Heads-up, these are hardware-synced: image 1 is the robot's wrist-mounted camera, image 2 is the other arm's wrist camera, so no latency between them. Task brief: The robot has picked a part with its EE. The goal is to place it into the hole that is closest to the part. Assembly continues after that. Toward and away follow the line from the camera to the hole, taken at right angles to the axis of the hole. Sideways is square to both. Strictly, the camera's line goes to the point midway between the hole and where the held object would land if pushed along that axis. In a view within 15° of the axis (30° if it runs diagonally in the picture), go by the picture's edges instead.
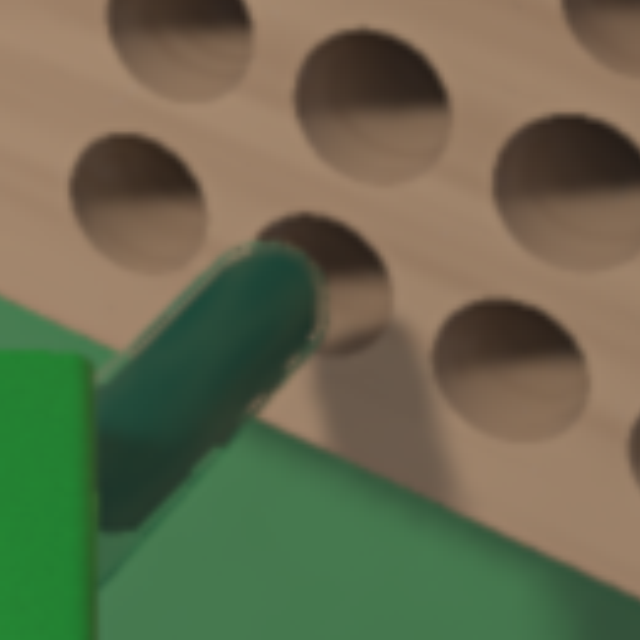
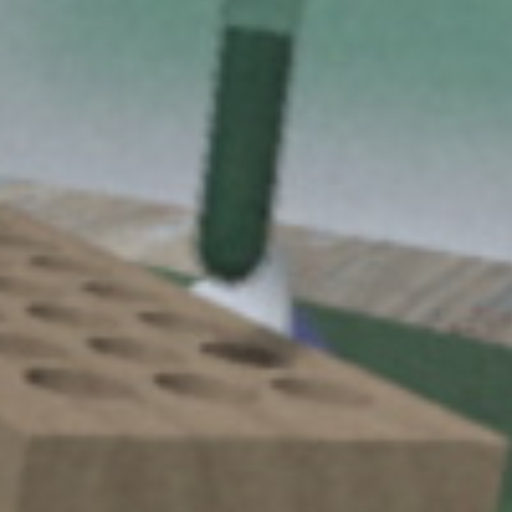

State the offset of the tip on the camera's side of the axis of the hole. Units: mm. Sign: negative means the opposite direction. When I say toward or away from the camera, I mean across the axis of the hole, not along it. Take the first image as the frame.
+5.6
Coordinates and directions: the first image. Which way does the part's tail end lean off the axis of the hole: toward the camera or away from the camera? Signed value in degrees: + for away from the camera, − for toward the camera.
-3
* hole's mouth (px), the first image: (318, 285)
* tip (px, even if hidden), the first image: (288, 281)
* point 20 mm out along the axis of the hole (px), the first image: (225, 386)
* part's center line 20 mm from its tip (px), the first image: (194, 379)
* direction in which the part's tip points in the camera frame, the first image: [0.50, -0.48, 0.72]
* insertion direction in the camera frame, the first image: [0.52, -0.51, 0.68]
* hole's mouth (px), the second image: (248, 355)
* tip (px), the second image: (226, 287)
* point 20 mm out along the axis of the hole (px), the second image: (272, 225)
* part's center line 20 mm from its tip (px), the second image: (243, 152)
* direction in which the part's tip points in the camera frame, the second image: [-0.14, 0.97, 0.18]
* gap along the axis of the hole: 10.2 mm
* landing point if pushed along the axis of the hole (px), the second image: (214, 354)
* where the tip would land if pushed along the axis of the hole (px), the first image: (335, 232)
